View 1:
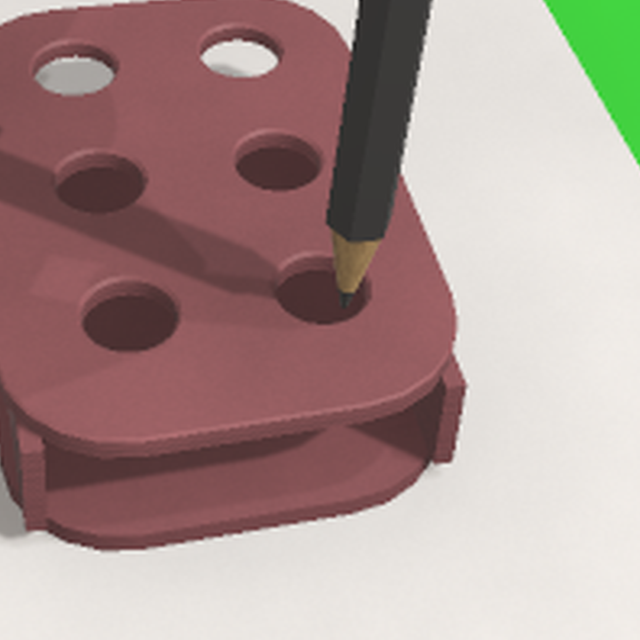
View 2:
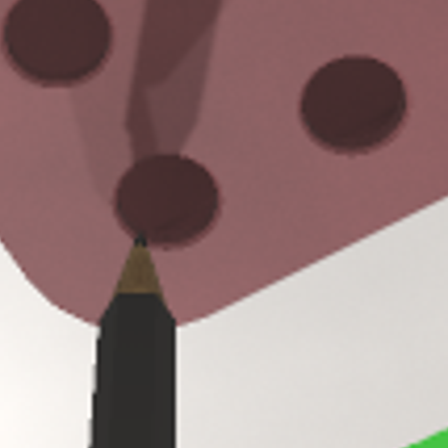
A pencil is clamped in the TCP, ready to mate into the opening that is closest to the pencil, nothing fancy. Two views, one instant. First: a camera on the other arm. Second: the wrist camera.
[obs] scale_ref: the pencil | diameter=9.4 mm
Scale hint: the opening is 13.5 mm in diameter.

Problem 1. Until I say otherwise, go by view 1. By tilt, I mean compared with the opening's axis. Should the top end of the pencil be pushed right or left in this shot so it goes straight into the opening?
Left.
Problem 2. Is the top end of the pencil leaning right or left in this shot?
Right.
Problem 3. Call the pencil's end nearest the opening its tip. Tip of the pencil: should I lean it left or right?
Right.
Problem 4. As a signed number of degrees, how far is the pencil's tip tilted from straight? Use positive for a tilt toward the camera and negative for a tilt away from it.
-3°
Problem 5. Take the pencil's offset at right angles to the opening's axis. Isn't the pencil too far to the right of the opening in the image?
Yes
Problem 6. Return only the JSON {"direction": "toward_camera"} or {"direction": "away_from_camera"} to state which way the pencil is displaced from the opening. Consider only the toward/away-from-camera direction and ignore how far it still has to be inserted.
{"direction": "toward_camera"}
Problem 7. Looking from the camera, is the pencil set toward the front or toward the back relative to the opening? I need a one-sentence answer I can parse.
It is set toward the front.
